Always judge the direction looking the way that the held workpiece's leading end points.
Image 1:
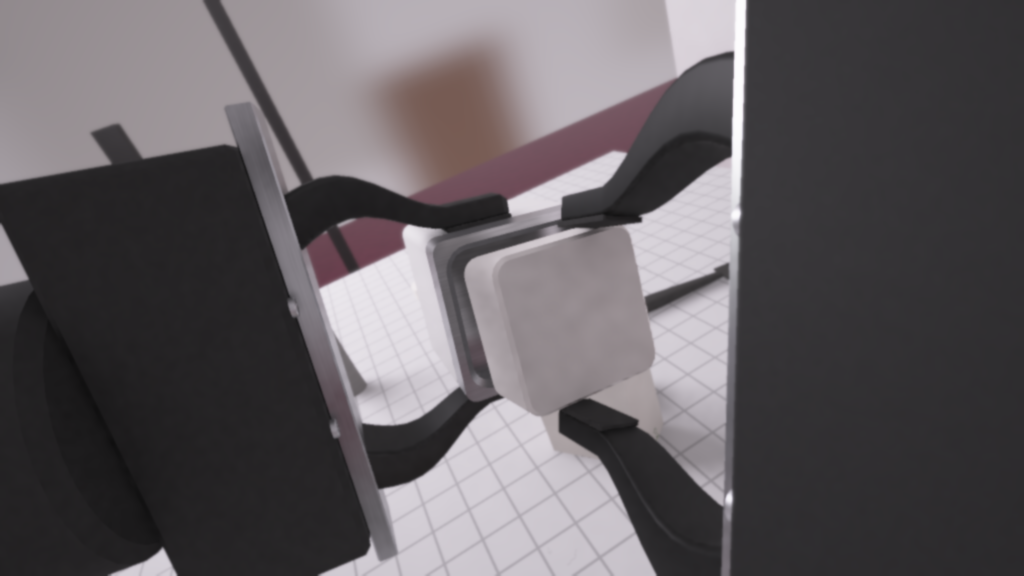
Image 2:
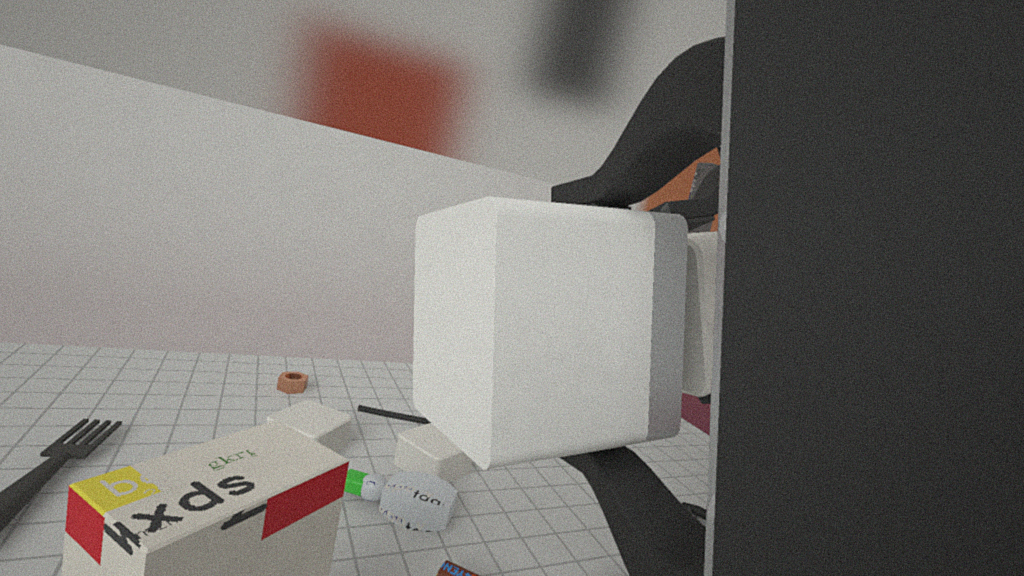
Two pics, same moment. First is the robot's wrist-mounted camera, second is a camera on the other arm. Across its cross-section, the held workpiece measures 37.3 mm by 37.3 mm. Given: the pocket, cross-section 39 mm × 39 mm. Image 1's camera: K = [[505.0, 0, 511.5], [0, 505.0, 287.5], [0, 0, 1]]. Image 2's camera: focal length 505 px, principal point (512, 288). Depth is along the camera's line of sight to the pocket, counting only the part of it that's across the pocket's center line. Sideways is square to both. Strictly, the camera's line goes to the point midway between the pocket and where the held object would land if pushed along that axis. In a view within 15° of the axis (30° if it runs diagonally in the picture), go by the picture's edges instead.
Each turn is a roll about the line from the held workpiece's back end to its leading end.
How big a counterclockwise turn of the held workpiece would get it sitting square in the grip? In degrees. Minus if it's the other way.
-16
